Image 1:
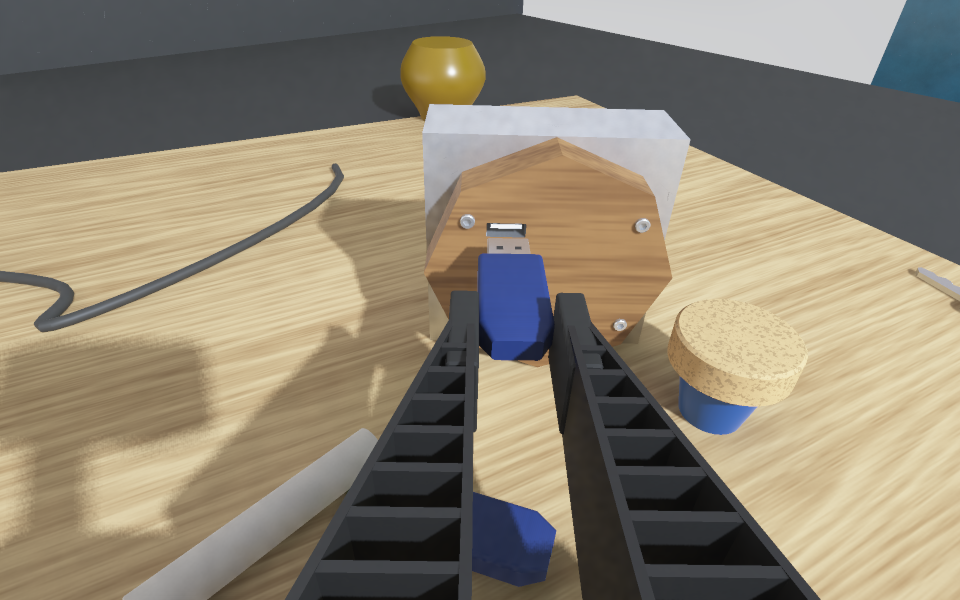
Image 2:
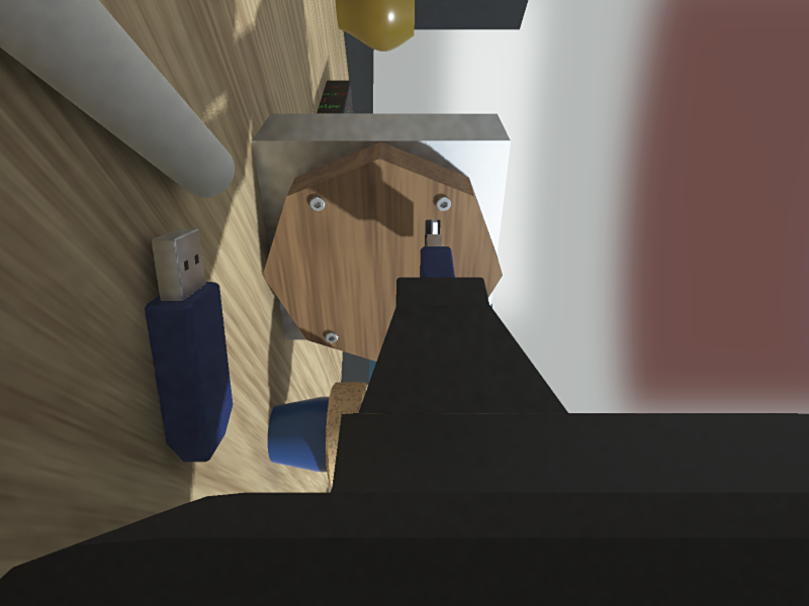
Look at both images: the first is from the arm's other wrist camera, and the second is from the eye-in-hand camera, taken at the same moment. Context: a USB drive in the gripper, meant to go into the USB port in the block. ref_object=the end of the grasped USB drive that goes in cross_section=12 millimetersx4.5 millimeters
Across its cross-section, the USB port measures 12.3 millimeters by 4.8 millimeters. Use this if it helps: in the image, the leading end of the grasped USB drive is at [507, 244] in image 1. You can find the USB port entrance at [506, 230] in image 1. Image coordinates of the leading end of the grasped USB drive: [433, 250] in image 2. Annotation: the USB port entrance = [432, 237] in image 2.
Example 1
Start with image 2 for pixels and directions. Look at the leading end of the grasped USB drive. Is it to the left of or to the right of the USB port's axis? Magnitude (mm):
0.1 mm left
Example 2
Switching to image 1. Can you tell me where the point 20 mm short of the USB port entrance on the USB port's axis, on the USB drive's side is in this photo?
[508, 264]
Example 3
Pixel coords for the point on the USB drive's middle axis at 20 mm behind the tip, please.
[511, 282]
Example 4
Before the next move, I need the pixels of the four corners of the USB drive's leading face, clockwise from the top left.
[487, 237], [528, 238], [527, 251], [487, 250]
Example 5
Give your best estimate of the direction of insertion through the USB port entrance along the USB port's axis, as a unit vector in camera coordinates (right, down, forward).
[0.00, -0.59, 0.81]
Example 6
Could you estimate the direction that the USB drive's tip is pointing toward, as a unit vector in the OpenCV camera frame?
[-0.01, -0.59, 0.81]
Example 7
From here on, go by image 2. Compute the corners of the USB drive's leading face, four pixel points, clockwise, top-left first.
[426, 233], [441, 233], [439, 267], [425, 267]
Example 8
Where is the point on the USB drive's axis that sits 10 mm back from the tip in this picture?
[434, 268]
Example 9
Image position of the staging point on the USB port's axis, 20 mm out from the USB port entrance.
[435, 270]
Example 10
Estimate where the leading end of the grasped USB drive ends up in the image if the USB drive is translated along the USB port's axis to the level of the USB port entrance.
[432, 237]
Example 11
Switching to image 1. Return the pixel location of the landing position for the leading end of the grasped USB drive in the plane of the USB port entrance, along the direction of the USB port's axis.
[506, 230]
